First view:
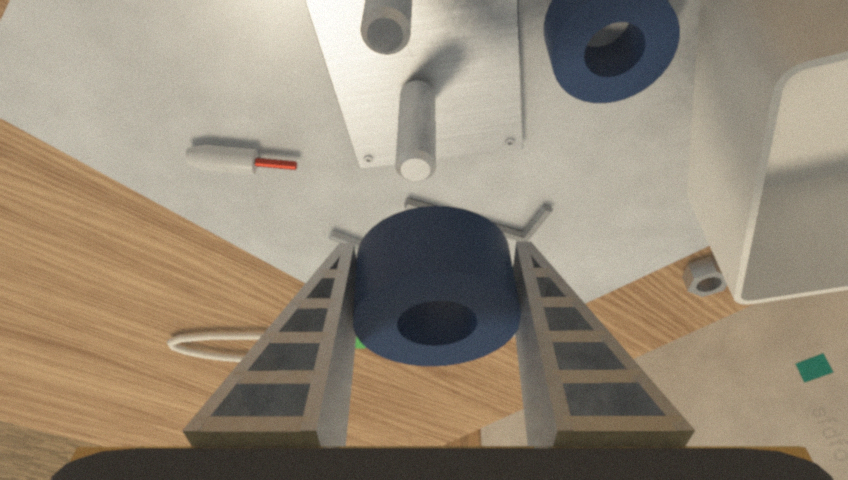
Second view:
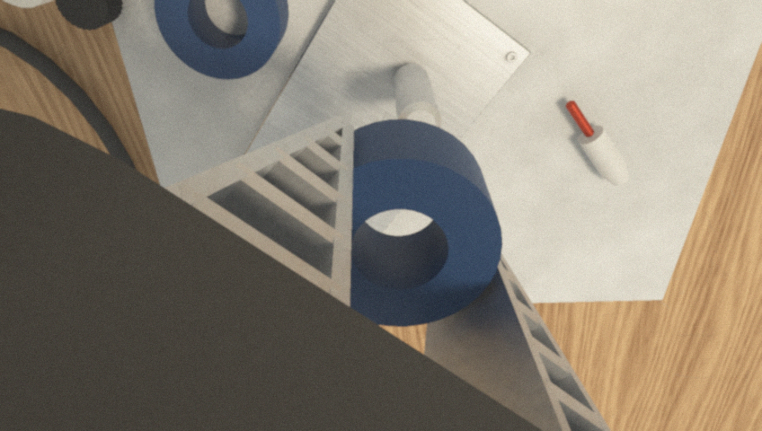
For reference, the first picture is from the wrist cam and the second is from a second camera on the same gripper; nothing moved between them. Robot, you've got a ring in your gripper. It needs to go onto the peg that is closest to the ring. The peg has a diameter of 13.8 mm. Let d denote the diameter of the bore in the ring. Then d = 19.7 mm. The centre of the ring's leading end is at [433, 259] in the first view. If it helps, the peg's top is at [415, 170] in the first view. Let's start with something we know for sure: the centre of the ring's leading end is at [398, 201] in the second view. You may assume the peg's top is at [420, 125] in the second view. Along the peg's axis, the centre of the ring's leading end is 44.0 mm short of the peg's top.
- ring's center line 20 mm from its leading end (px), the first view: [437, 322]
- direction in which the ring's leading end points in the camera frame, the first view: [-0.04, -0.74, 0.67]
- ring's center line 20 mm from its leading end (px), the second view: [399, 249]
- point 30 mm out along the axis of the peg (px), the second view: [429, 170]
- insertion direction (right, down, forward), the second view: [-0.01, -0.54, 0.84]
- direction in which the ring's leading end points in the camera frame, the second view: [0.02, -0.52, 0.86]
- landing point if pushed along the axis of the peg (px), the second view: [392, 128]
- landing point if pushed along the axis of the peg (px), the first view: [432, 154]
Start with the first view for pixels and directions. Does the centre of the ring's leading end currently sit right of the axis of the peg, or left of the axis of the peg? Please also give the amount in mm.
right, 6 mm
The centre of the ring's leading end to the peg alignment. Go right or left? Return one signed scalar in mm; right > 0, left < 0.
-6
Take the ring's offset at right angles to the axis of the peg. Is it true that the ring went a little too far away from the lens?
No
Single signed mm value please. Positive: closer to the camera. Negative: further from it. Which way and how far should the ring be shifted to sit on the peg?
-7
